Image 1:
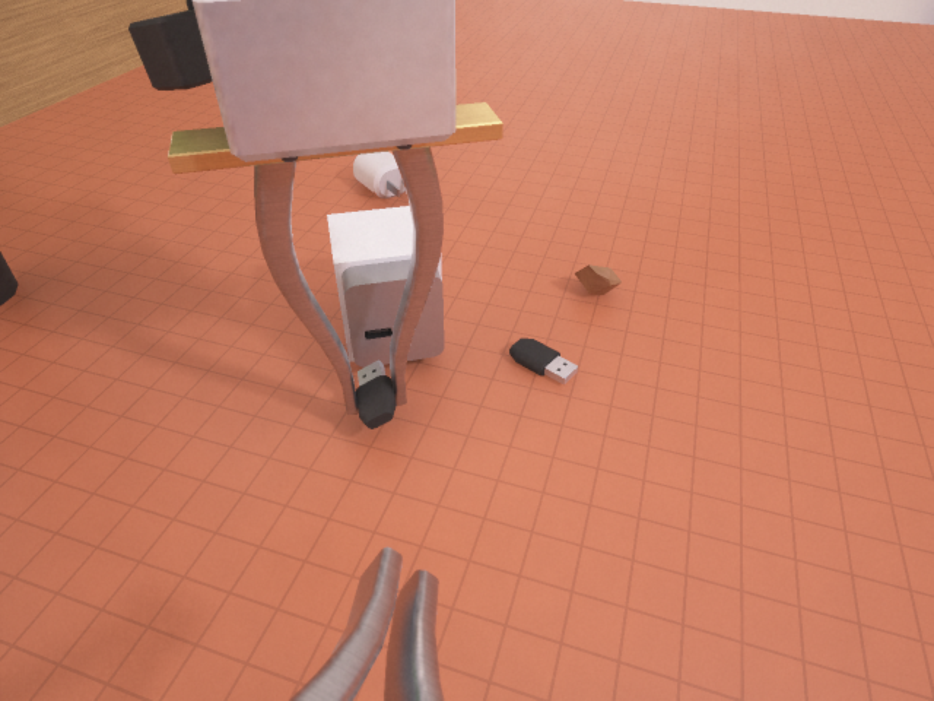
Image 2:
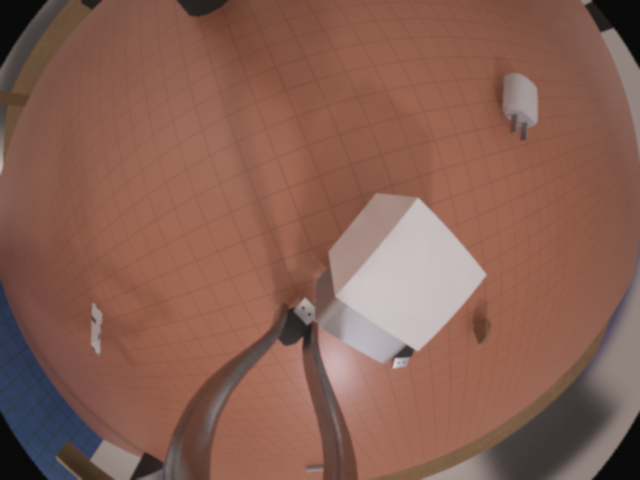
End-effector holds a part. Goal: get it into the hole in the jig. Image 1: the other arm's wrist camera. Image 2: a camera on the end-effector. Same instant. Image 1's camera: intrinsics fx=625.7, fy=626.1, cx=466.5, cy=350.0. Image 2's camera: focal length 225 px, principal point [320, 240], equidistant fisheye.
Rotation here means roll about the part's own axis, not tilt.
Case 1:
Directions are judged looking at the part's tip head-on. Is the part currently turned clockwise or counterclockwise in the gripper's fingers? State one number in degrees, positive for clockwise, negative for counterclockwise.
26.4
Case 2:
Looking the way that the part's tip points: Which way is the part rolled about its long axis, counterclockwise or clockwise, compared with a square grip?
counterclockwise
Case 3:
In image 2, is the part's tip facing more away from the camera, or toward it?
toward
